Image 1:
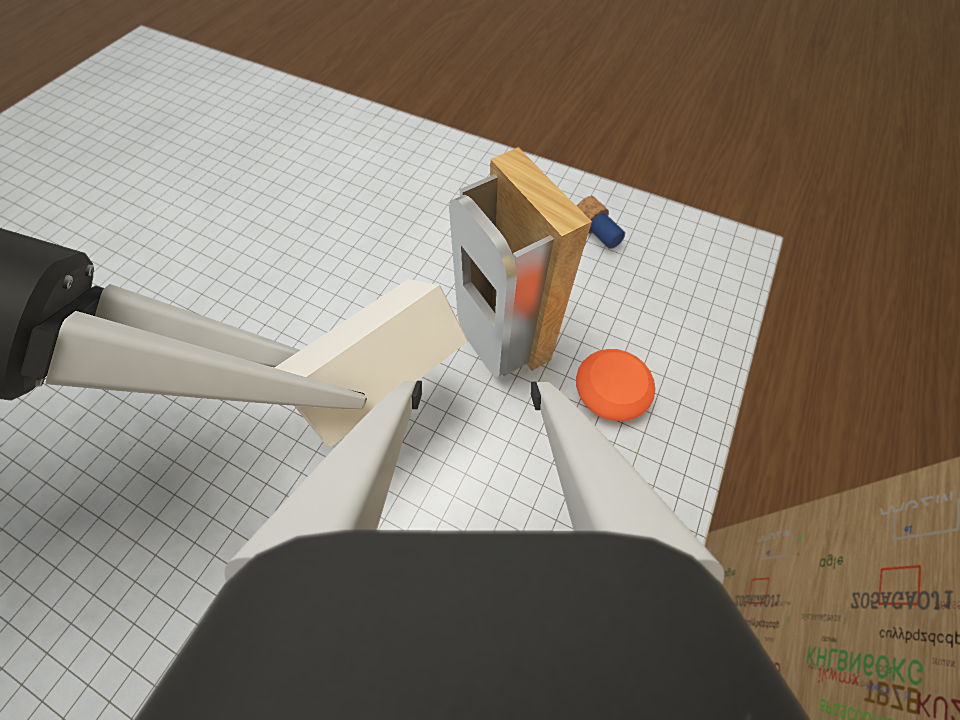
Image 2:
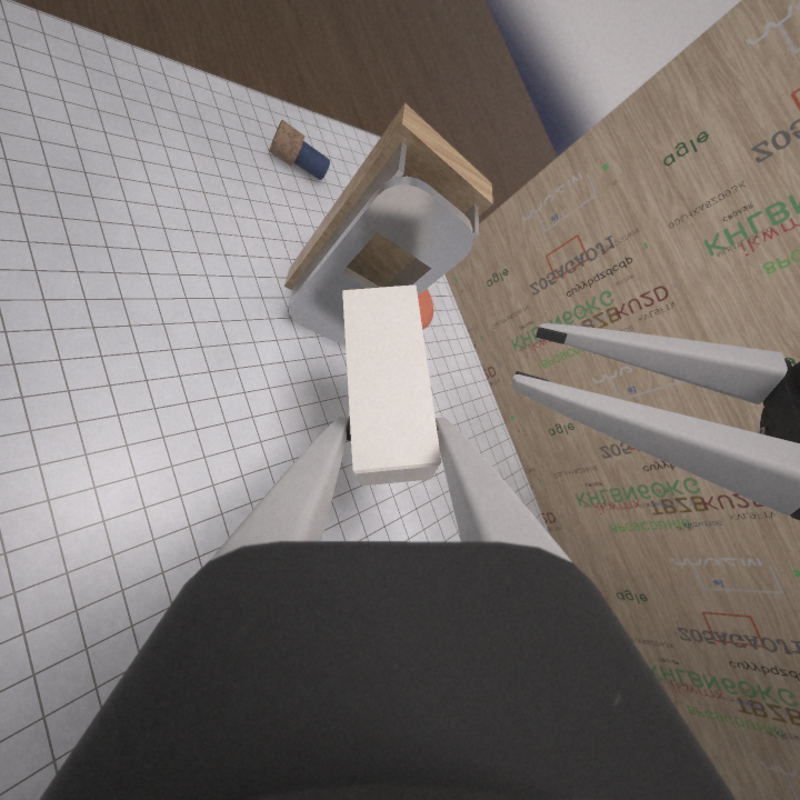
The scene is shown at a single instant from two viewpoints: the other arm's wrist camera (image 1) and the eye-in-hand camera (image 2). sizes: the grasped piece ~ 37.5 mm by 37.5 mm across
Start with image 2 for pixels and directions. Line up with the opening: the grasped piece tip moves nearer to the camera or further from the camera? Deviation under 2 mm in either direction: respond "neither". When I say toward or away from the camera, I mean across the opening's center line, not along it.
neither
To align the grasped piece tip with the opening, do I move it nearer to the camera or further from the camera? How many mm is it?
0.9 mm nearer
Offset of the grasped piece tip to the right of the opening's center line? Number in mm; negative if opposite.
-0.5
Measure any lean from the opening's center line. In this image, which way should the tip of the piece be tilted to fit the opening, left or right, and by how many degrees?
Right, 10.8 degrees
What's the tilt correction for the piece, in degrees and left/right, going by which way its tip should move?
10.8° right
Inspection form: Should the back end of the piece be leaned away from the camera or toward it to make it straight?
The back end should be leaned 4.1° toward the camera.
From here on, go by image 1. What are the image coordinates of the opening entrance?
(478, 287)
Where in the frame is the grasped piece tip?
(438, 308)
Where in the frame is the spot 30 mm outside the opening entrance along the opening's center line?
(433, 309)
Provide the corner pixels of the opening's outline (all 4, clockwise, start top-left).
(460, 244), (496, 290), (494, 328), (463, 285)
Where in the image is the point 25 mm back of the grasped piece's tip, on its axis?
(404, 333)
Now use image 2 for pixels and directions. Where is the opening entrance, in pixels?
(385, 270)
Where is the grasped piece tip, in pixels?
(380, 307)
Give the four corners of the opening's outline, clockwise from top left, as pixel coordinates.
(377, 231), (431, 268), (392, 301), (341, 272)
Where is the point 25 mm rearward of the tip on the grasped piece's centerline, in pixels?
(384, 347)
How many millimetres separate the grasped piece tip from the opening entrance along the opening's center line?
27.0 mm
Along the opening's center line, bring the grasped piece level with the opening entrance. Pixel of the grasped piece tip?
(384, 271)
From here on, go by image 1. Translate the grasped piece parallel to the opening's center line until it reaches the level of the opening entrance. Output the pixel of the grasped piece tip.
(478, 289)
